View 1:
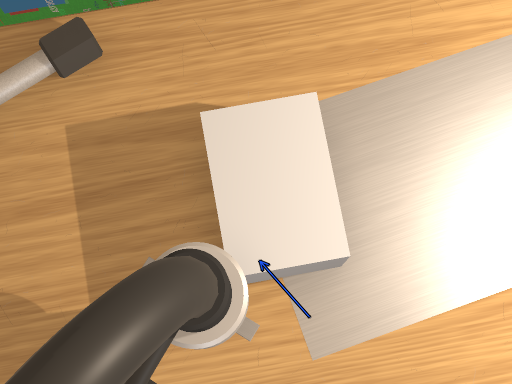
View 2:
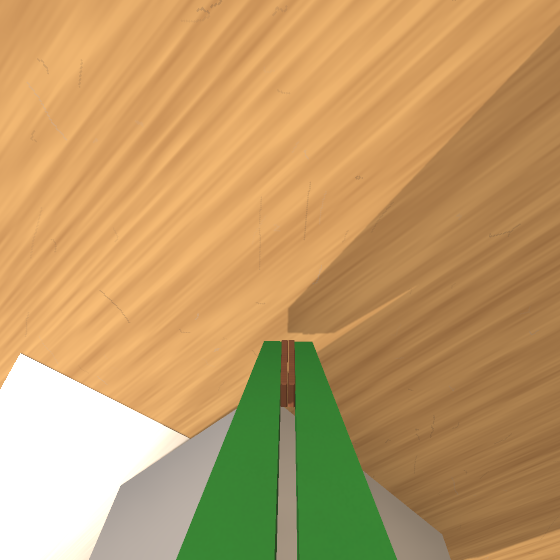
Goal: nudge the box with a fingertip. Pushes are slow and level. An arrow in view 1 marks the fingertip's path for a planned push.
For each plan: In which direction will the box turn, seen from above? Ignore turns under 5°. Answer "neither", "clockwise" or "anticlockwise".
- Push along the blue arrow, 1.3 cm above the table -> clockwise
